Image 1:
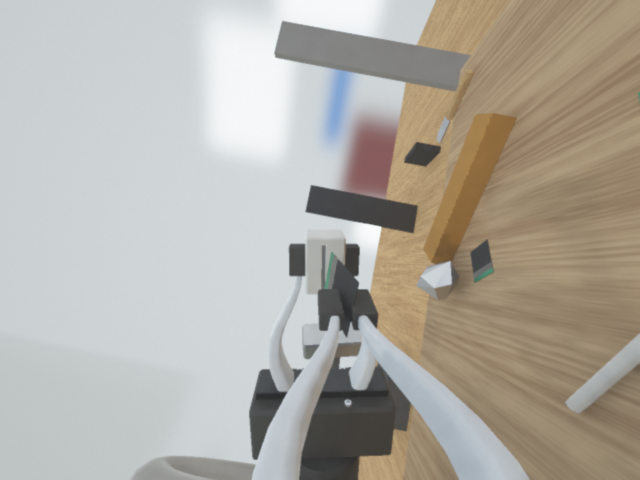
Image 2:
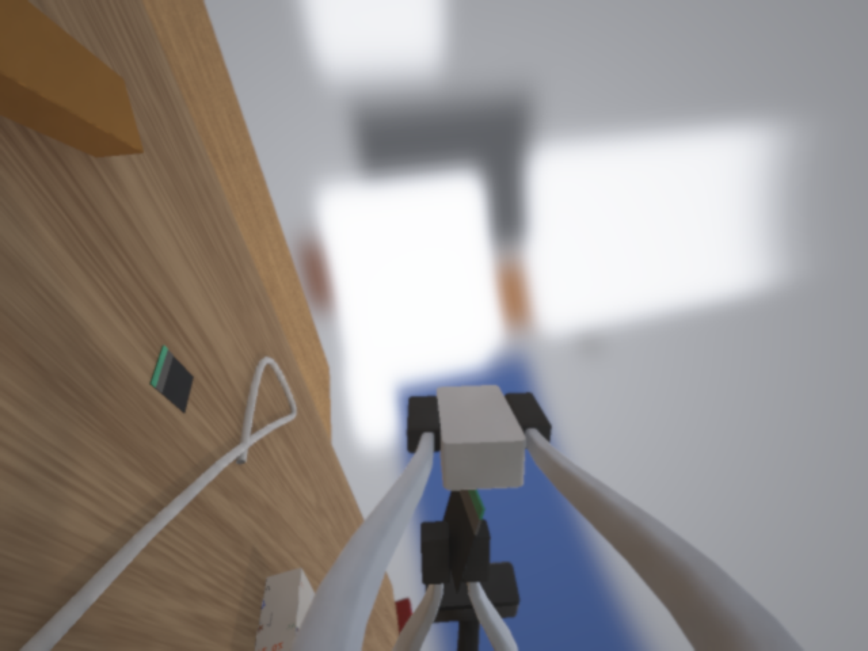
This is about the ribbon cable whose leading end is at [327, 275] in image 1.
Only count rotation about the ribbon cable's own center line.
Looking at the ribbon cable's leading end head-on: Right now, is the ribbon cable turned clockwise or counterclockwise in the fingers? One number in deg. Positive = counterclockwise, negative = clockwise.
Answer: 9
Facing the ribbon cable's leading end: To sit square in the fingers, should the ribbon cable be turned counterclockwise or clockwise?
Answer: clockwise
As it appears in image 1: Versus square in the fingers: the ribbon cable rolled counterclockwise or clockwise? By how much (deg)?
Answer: clockwise, 9 deg
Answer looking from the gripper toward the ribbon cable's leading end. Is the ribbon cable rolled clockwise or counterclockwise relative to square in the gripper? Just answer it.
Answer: clockwise
